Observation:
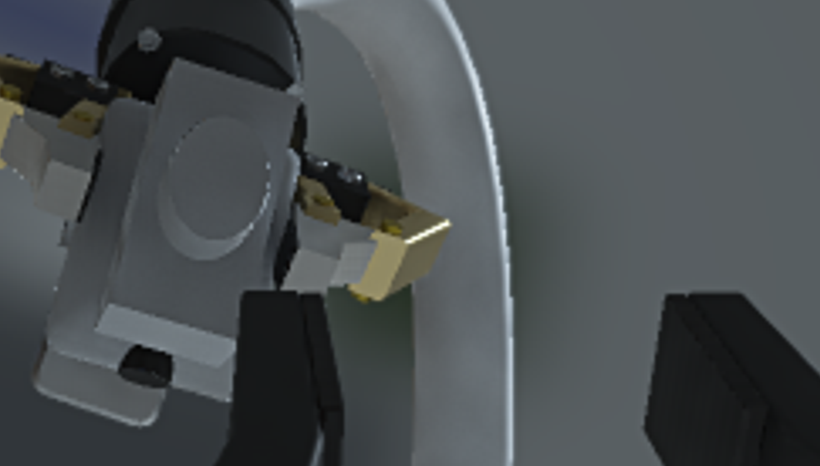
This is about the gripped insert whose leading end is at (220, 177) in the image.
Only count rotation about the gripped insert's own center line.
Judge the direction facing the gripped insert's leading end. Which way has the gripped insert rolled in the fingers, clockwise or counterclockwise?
Counterclockwise

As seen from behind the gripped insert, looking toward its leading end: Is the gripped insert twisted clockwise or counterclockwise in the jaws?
Clockwise
